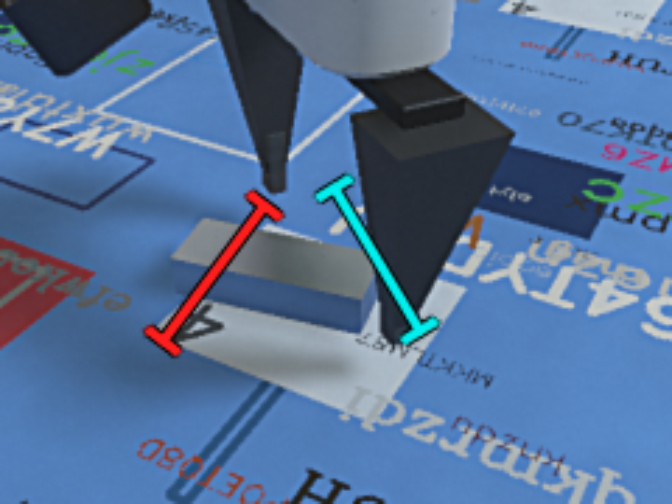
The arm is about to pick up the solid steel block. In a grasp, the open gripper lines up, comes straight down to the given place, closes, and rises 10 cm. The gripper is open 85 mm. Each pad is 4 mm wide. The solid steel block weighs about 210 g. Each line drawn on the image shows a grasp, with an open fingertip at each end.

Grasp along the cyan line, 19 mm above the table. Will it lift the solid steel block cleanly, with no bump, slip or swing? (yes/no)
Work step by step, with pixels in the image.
Open fingertips: (334, 188) and (419, 330)
Way in: clear.
Between the pads: nothing. They close 3 mm short of it.
Answer: no
